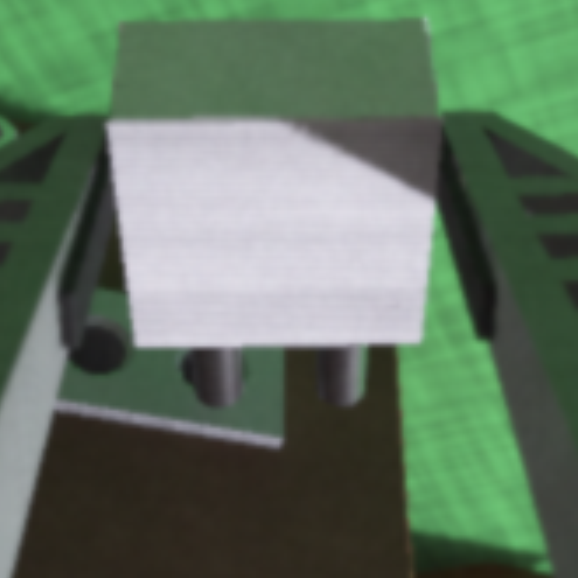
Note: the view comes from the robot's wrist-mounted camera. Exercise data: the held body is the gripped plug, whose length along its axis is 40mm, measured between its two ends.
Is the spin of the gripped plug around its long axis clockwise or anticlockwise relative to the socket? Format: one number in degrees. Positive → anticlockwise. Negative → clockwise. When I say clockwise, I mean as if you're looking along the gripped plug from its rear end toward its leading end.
1
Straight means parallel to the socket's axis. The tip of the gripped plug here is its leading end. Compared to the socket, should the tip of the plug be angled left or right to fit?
Left.
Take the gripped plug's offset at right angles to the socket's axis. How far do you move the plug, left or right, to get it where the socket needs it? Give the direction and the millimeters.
12.8 mm left
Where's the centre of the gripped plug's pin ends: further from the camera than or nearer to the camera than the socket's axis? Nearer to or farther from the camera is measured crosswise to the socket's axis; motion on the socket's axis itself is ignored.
Nearer
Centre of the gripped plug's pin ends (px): x=279, y=388
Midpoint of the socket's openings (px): x=155, y=355
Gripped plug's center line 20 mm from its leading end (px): x=277, y=244
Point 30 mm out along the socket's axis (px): x=226, y=142
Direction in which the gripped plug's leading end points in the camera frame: [-0.02, 0.70, 0.71]
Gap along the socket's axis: 4.9 mm
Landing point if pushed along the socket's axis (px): x=266, y=417
